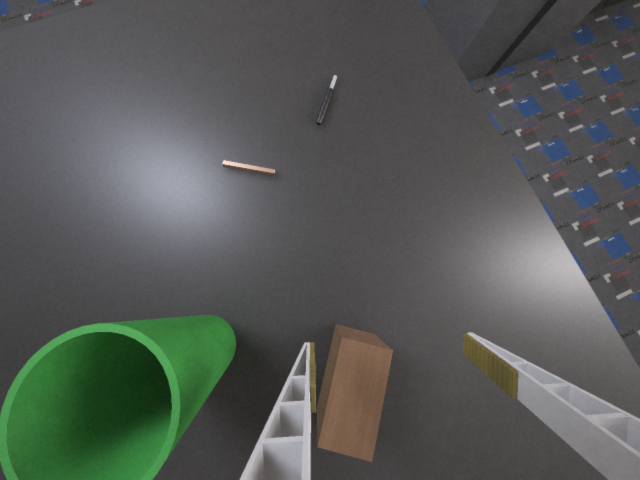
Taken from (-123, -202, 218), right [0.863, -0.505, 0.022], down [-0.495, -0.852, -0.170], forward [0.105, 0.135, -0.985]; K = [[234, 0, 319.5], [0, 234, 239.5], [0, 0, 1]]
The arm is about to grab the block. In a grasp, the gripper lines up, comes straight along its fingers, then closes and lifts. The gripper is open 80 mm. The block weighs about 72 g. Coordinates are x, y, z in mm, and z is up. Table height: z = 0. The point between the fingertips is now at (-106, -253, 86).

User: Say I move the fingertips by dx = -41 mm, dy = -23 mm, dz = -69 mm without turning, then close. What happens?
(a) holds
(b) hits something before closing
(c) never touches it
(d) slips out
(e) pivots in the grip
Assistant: a
